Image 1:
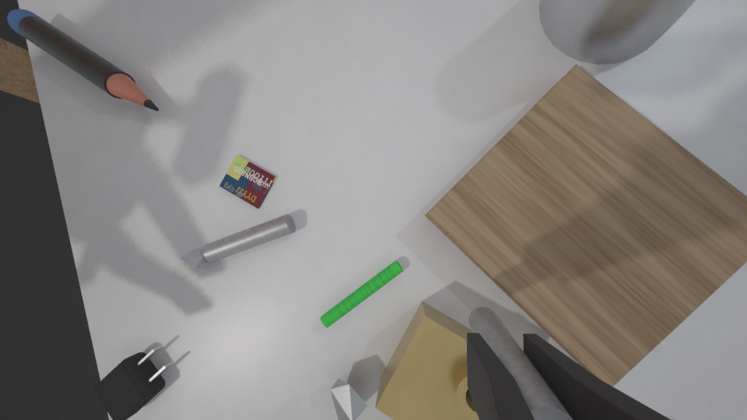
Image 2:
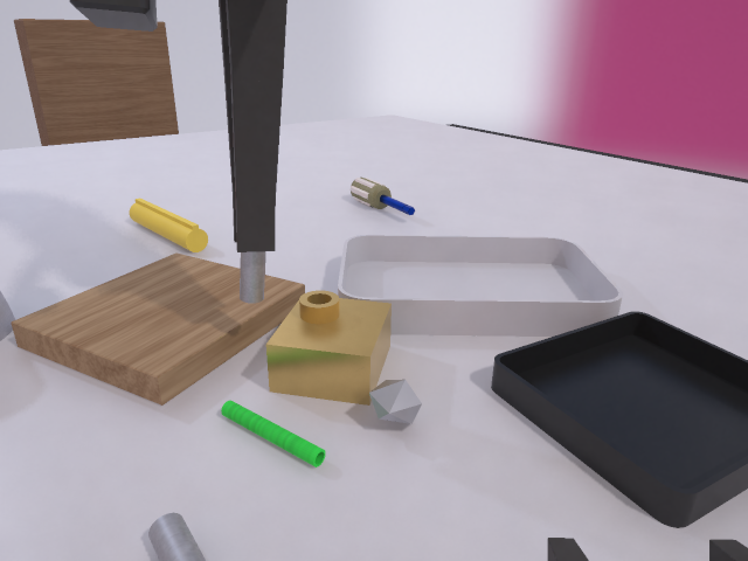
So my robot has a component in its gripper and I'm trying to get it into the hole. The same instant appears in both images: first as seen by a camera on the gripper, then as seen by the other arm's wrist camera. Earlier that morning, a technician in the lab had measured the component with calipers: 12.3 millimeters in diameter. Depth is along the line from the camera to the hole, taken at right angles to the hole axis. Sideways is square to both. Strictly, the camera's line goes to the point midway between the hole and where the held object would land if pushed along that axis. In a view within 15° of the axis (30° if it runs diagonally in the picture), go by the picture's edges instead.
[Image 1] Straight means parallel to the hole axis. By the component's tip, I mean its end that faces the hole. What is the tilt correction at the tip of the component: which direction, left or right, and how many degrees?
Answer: Left, 4.1°
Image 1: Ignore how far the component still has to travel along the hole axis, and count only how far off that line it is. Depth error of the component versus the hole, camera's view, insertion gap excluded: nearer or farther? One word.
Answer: nearer
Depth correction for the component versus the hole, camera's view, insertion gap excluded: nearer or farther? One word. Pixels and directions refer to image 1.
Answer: farther
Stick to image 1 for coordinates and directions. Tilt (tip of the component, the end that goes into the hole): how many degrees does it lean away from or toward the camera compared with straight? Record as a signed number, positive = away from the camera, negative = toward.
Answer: -4.5°
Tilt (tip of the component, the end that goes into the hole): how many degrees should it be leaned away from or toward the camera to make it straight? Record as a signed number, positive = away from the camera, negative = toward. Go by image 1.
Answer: 4.5°
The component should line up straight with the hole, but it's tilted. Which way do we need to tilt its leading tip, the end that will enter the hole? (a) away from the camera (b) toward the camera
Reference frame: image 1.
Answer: a
